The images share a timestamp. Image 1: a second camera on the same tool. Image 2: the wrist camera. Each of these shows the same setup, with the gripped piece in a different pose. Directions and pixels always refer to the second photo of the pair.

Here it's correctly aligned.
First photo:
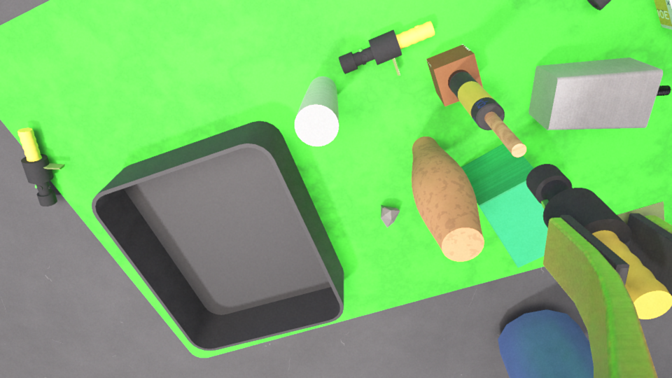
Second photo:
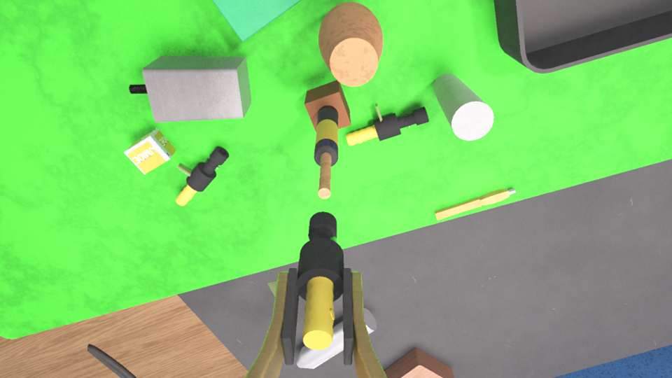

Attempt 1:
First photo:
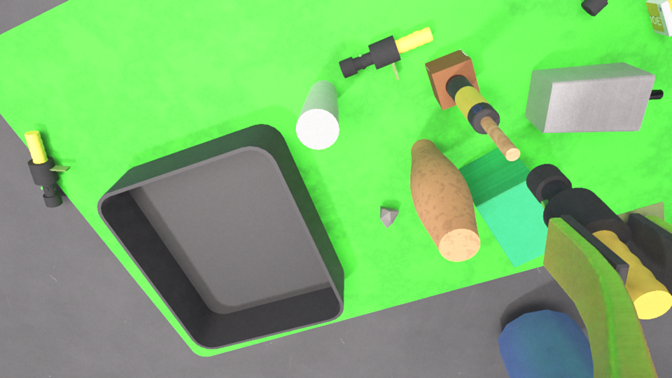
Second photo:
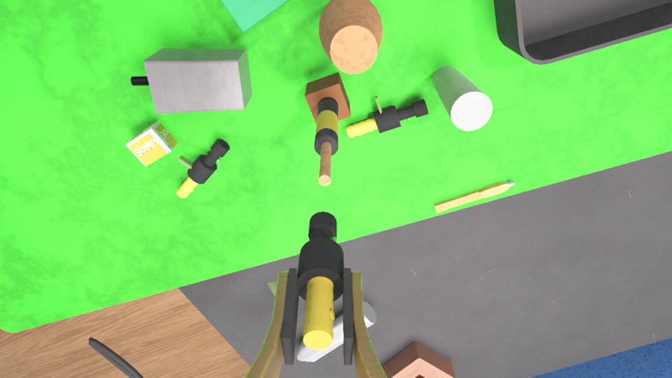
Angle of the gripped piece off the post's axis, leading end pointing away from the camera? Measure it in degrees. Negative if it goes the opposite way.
0
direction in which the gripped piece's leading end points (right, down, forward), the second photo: [0.00, -0.51, 0.86]

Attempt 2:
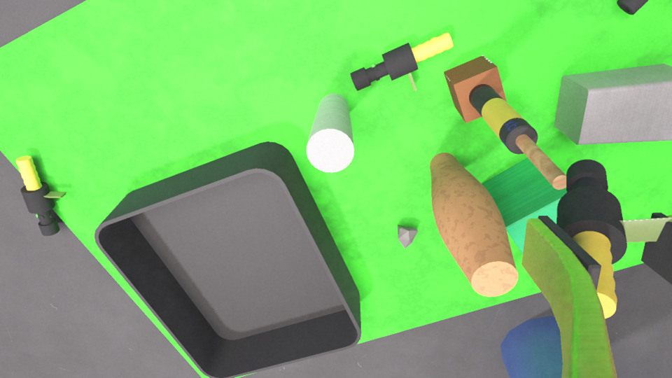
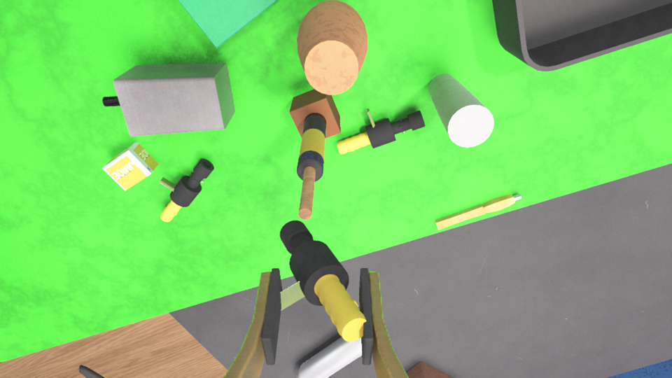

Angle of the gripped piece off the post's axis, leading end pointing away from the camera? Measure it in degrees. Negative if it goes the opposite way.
+8
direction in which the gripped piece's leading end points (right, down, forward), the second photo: [-0.39, -0.40, 0.83]
